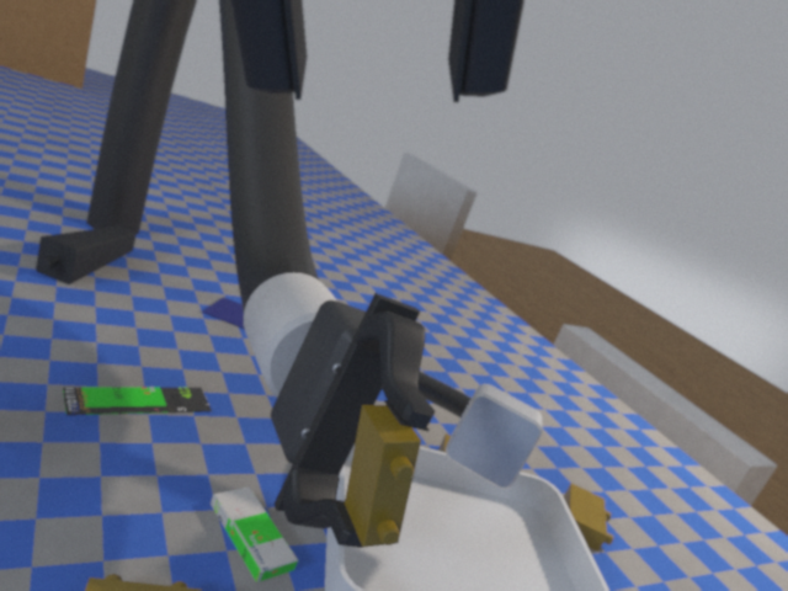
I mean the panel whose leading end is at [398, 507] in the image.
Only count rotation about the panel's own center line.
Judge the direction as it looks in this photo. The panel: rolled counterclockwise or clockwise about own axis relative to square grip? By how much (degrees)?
counterclockwise, 16°
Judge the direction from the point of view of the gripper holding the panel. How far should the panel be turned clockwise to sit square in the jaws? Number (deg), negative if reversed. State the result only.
-16
